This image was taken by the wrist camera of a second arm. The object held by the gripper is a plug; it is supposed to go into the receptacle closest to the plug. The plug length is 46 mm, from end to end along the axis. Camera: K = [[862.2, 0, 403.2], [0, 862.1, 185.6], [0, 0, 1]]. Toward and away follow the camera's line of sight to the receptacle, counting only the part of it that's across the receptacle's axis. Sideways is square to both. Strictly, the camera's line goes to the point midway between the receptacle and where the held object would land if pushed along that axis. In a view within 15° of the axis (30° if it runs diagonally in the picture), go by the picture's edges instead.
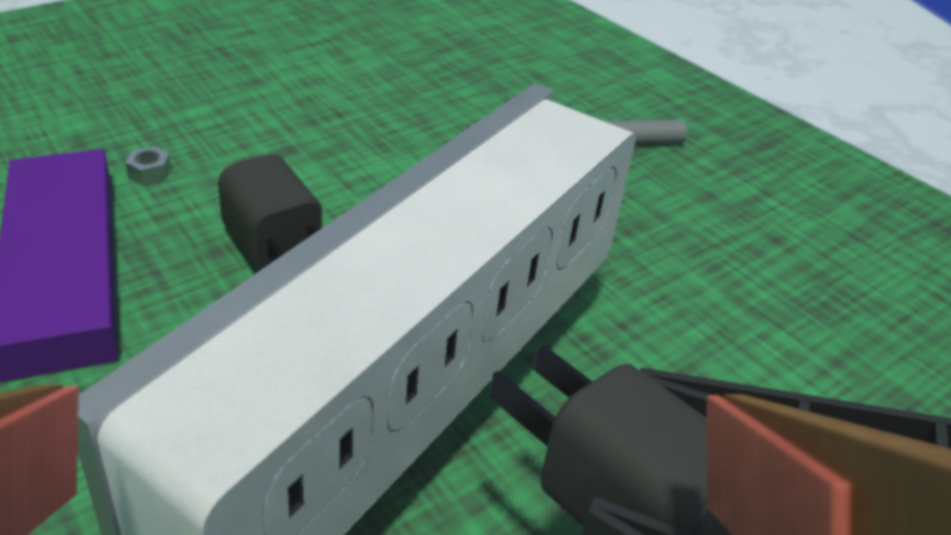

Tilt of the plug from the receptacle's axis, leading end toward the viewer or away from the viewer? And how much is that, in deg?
away, 9°

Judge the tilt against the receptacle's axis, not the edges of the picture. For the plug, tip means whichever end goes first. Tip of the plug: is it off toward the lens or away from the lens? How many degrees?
Away from the lens, 9°

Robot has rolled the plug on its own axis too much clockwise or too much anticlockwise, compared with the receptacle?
clockwise

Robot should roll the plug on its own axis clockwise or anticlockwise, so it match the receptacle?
anticlockwise

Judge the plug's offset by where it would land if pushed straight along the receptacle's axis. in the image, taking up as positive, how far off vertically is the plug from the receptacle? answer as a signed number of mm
+8 mm

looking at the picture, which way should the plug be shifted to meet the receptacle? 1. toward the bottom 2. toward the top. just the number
1

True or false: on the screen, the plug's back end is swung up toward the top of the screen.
False

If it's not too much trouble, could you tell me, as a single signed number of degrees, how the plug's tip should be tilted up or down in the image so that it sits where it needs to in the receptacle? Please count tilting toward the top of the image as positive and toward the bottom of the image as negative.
-9°

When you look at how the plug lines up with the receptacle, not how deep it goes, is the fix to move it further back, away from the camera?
No

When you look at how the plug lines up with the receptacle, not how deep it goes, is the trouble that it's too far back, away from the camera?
Yes

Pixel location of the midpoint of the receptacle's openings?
[432, 366]

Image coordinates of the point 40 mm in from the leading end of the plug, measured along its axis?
[685, 507]

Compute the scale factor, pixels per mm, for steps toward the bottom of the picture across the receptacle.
5.2

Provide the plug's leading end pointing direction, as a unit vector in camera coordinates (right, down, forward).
[-0.63, -0.45, 0.63]

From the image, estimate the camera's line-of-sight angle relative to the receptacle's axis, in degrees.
68°

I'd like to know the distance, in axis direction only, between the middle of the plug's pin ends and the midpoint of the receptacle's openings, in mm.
13 mm

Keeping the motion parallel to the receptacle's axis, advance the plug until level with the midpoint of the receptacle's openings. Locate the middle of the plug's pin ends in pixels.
[463, 339]

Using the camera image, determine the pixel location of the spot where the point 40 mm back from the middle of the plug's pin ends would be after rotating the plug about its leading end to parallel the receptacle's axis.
[709, 480]
